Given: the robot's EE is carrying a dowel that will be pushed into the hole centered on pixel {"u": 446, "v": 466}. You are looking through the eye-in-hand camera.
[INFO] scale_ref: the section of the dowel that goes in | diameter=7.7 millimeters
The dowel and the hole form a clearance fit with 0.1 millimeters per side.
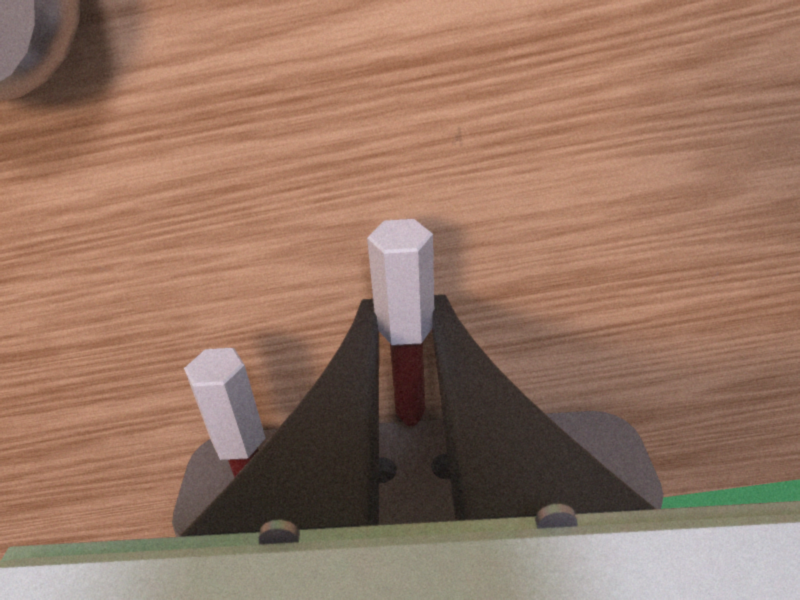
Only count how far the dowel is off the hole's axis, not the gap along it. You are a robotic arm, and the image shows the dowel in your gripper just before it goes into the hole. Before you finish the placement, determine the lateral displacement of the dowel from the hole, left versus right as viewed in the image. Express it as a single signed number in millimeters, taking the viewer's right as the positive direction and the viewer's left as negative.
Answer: -8.8 mm
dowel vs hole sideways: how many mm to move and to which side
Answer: 8.8 mm, right
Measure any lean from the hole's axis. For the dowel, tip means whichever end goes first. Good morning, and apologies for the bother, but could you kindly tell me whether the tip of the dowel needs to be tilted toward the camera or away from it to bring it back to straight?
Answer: Toward
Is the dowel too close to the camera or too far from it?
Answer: Too far
